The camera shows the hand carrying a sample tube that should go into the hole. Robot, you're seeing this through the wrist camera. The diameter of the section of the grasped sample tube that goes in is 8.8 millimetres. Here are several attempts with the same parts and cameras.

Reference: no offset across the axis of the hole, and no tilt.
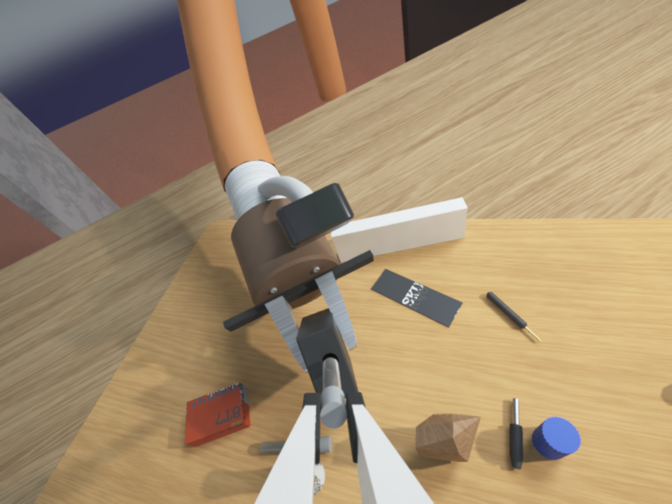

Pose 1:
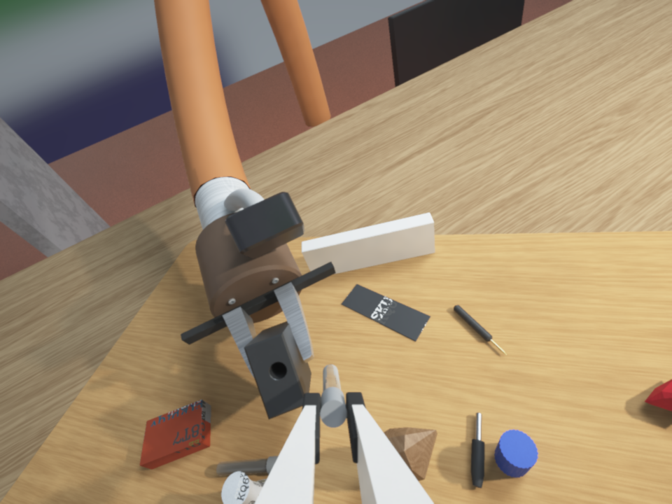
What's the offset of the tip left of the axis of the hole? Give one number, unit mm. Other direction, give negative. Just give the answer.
-29.5
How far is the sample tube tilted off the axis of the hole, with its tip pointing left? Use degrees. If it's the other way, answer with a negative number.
0
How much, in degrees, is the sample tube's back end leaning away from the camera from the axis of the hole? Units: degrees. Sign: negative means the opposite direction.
0
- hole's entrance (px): (278, 370)
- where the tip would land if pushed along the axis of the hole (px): (330, 370)
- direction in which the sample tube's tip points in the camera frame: [-0.04, 0.07, 1.00]
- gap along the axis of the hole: 3.1 mm

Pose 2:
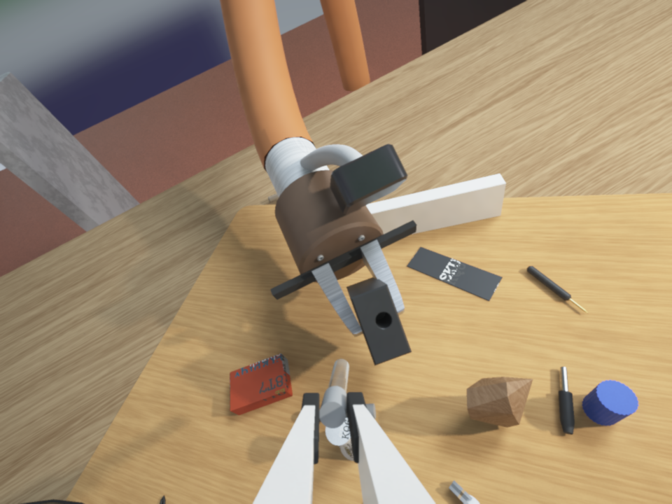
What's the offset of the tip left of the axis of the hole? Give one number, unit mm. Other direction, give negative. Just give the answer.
31.4
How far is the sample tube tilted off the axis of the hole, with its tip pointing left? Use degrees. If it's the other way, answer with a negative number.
-5
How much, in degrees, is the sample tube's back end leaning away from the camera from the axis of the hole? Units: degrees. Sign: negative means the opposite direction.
-2
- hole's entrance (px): (383, 320)
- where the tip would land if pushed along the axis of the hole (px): (341, 361)
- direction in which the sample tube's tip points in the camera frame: [0.08, 0.01, 1.00]
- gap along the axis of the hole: 8.2 mm
